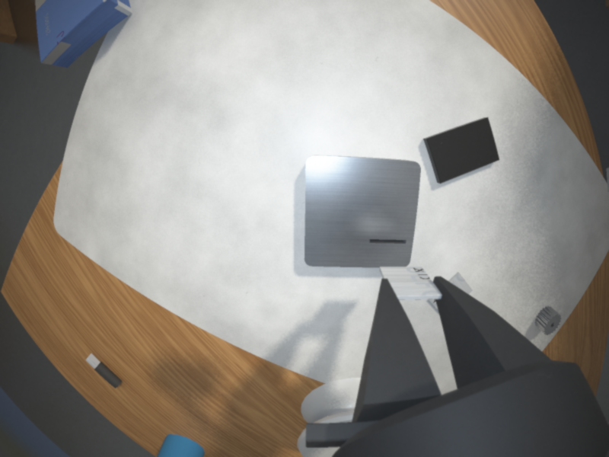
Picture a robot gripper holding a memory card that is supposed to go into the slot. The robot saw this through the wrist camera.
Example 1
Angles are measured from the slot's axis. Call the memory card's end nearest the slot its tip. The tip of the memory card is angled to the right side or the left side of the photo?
It is angled to the right side.

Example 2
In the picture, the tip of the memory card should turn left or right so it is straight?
left

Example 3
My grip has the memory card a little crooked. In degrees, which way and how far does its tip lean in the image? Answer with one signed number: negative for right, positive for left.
-2°

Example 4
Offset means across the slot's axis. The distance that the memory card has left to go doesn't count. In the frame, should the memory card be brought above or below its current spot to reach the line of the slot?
Above

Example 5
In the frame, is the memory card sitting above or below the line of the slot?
Below
